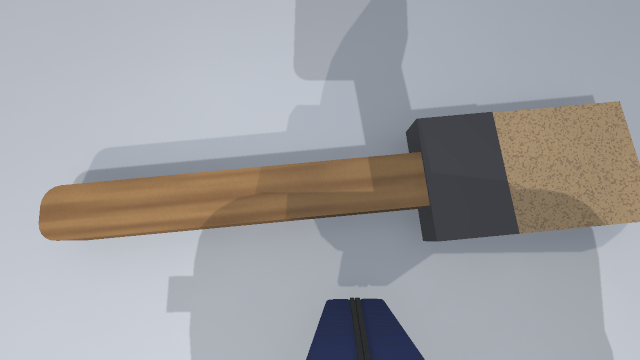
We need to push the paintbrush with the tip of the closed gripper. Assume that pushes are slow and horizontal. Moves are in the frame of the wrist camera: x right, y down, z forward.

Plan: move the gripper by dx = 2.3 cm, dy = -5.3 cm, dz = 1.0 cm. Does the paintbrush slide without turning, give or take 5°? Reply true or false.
true
